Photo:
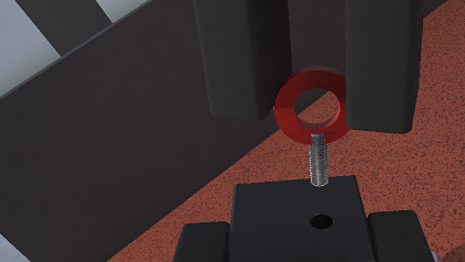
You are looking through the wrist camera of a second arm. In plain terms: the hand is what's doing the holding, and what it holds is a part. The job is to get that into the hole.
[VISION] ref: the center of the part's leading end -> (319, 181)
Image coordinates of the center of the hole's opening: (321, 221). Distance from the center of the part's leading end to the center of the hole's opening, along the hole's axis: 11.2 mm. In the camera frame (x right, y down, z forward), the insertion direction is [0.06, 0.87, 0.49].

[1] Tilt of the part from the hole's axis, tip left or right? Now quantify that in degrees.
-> 0°
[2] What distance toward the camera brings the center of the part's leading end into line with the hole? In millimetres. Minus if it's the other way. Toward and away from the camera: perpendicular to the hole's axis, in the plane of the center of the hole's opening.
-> 0.0
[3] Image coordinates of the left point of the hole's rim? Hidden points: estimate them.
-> (310, 221)
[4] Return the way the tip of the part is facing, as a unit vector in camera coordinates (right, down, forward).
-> [0.06, 0.87, 0.49]
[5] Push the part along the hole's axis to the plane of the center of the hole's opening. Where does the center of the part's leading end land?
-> (321, 221)
